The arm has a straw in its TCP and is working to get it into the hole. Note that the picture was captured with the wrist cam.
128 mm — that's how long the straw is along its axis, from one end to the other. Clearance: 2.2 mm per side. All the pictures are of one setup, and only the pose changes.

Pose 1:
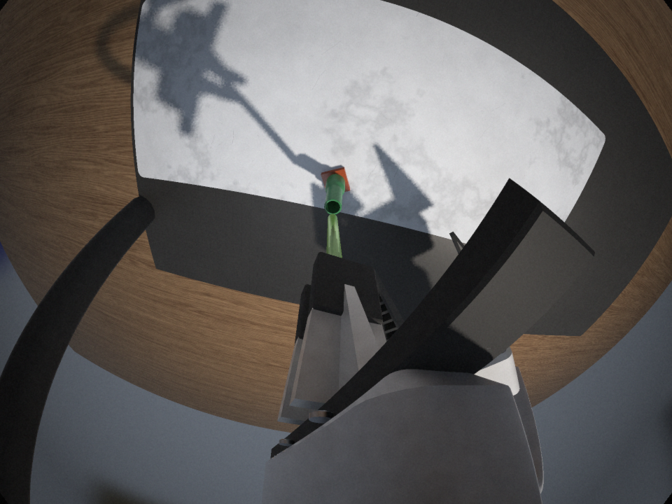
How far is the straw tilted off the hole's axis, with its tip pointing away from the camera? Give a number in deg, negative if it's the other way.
18
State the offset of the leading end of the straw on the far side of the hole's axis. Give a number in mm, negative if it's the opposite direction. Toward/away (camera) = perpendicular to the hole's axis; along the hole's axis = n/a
5.5
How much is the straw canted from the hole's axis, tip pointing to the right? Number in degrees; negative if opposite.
-2
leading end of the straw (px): (332, 218)
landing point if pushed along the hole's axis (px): (333, 212)

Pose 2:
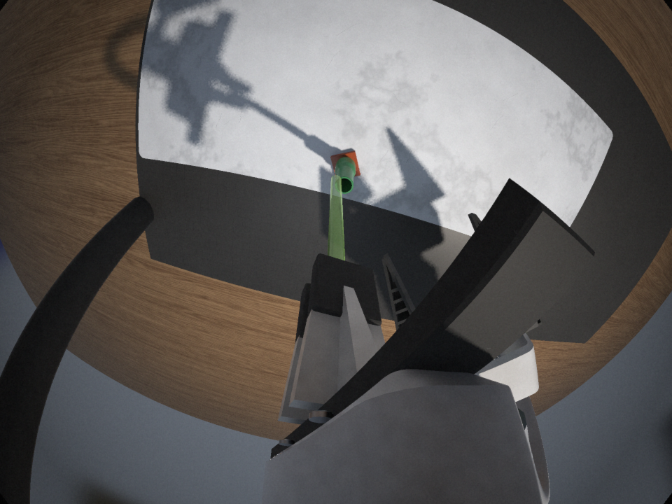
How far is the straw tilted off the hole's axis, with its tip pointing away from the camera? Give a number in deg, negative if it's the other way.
-1
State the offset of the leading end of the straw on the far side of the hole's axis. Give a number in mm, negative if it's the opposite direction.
-4.7
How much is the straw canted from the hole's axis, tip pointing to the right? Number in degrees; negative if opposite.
-3
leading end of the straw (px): (336, 179)
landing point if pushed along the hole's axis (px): (336, 179)

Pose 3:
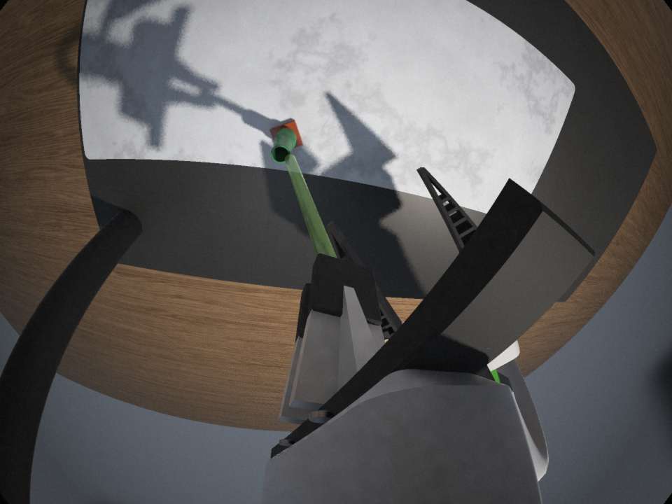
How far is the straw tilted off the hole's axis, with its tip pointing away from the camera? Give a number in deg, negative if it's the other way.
-3
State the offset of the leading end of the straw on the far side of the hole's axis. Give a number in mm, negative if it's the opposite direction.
0.6
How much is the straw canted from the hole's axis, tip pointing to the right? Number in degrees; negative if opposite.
-13
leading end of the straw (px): (290, 159)
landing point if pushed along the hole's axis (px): (290, 157)

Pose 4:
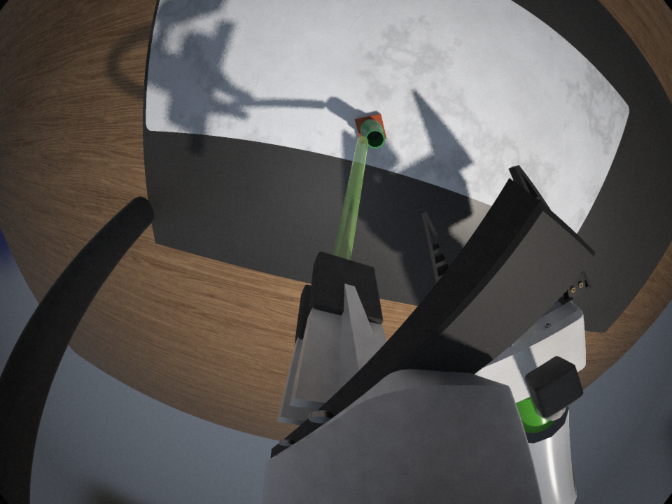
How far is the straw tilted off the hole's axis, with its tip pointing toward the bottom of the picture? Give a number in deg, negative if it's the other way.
-17
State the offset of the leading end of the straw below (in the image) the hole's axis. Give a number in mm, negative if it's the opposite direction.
1.4
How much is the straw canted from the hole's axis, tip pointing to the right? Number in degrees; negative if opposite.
5
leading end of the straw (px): (362, 141)
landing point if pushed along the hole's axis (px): (362, 140)

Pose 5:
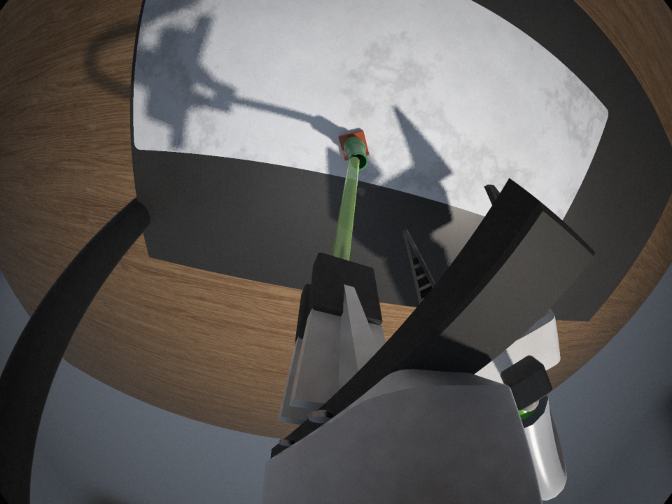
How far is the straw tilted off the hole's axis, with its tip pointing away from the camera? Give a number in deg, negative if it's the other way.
-5
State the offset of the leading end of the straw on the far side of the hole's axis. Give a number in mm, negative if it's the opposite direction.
-2.5
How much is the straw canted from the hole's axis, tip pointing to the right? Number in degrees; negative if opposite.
8
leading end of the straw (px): (354, 161)
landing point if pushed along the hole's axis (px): (353, 159)

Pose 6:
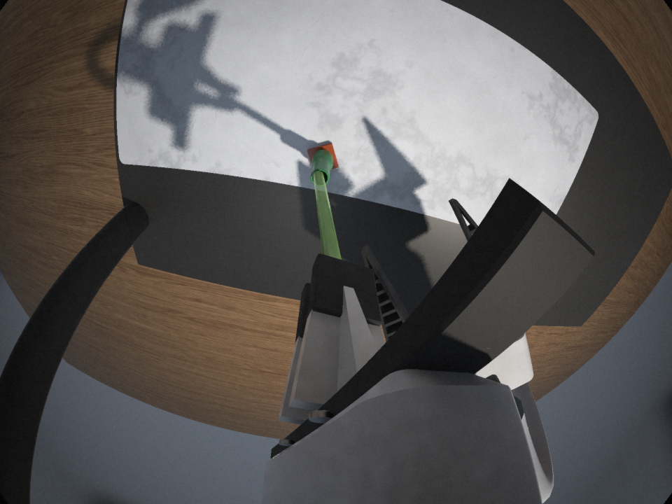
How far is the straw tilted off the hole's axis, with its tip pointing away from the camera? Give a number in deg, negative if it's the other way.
-1
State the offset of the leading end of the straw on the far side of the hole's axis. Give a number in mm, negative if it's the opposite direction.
-2.1
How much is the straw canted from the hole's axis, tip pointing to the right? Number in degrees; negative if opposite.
-7
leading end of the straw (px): (318, 175)
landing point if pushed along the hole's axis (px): (318, 175)

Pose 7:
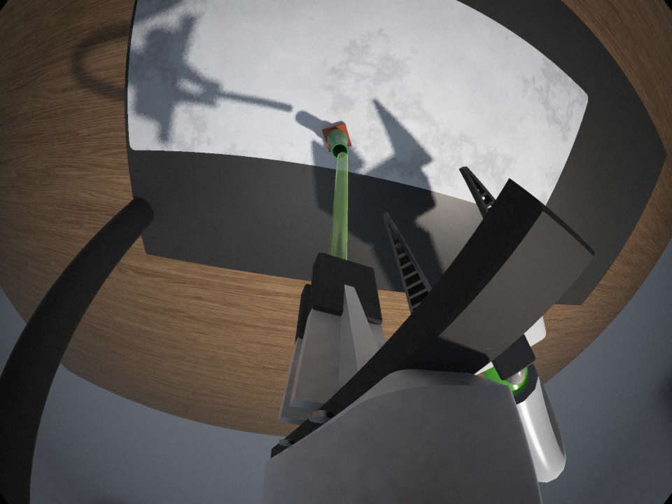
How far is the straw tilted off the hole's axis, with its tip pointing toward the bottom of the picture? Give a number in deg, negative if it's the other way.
-8
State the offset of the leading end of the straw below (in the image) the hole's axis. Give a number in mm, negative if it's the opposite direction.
-1.8
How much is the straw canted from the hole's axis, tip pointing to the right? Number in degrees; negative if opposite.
4
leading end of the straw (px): (342, 156)
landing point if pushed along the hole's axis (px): (341, 149)

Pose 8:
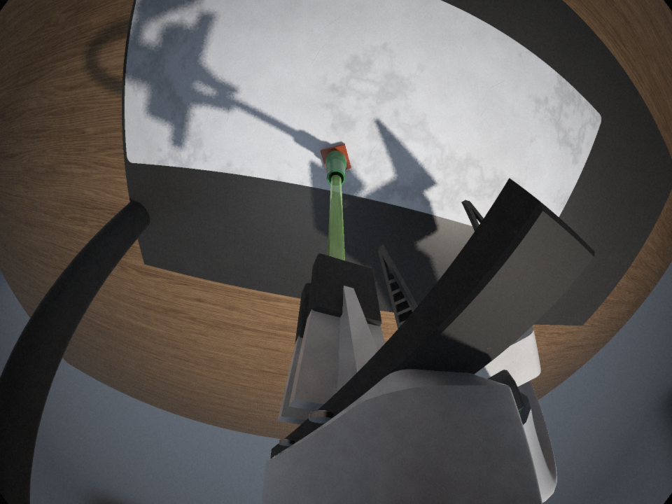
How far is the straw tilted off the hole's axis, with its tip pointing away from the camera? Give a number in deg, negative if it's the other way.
0
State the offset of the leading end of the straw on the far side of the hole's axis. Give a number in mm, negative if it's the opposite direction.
0.0
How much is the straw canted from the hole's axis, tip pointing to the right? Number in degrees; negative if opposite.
0
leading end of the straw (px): (336, 179)
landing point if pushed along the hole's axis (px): (336, 178)
